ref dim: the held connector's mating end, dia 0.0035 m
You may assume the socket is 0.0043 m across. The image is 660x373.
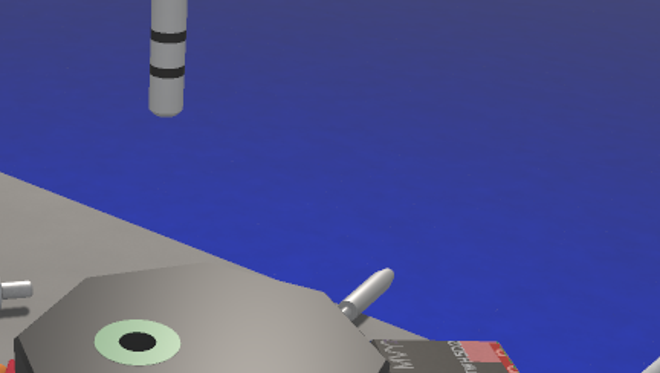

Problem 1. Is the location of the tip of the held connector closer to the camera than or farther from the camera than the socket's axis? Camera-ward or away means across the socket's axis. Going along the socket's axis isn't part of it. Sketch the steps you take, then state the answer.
Leading end at (165, 113), socket at (137, 342)
Gap along the axis ≈ 25.6 mm
Pushed straight in, it lands at (157, 326)
Its miss has a component of 16.1 px farther from the camera
Scale that way ≈ 4.57 px/mm
Offset = 16.1 / 4.57 = 3.5 mm
So: Farther
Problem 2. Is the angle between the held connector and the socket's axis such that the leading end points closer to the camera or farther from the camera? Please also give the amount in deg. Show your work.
If it were straight, the held connector would be seen about 70° from end-on
It's seen about 70° from end-on
Its tail end leans 70 - 70 = 0°
So: 0°
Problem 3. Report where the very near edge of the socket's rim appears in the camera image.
(137, 352)
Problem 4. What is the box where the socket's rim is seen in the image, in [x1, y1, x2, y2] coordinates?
[118, 332, 156, 352]
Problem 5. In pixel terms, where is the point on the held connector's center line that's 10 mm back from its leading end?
(169, 14)
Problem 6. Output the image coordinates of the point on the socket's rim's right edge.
(156, 342)
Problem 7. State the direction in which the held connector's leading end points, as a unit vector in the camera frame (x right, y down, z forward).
[-0.02, 0.84, 0.55]
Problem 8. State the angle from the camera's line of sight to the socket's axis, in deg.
58
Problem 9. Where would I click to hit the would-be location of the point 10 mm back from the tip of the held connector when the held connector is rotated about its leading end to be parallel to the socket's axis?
(169, 14)
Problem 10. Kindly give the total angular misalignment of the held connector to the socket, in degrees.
0
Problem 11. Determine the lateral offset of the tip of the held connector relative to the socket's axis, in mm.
4.1
